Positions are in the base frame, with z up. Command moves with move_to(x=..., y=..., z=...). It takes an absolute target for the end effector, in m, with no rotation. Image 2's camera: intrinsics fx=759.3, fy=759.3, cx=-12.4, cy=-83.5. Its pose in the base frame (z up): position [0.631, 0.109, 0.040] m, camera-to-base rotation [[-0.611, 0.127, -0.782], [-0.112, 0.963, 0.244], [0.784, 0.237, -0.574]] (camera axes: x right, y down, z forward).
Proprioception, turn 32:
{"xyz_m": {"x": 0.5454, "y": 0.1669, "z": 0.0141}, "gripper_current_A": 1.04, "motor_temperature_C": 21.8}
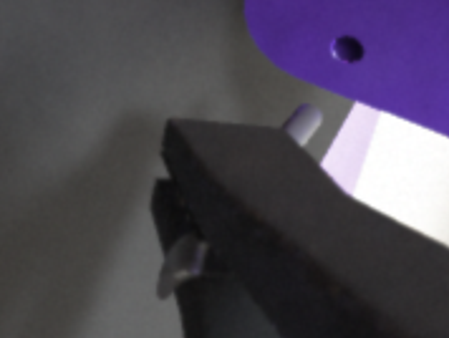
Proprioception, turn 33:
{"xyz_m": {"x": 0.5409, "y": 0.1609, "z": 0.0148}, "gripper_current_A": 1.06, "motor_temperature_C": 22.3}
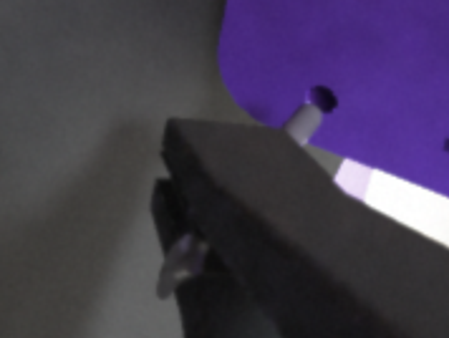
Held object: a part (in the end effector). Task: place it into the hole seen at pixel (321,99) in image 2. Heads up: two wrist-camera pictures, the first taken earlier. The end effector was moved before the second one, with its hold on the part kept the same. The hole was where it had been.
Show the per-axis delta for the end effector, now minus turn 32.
{"x": -0.0045, "y": -0.0060, "z": 0.0007}

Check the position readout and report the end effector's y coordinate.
0.1609
